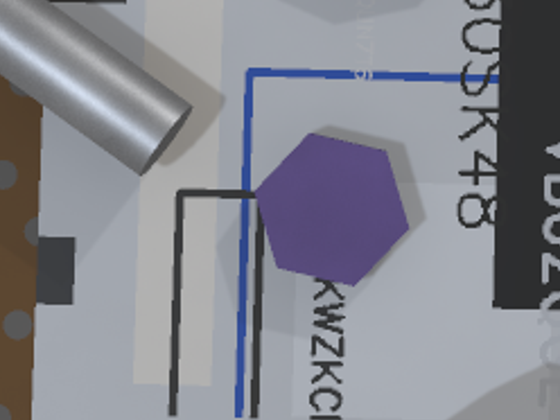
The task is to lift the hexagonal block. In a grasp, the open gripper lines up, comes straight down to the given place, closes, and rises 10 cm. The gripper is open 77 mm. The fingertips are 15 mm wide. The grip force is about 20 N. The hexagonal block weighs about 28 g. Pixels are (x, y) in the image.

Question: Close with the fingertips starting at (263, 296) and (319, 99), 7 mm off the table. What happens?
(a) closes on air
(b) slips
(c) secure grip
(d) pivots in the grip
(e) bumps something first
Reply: c
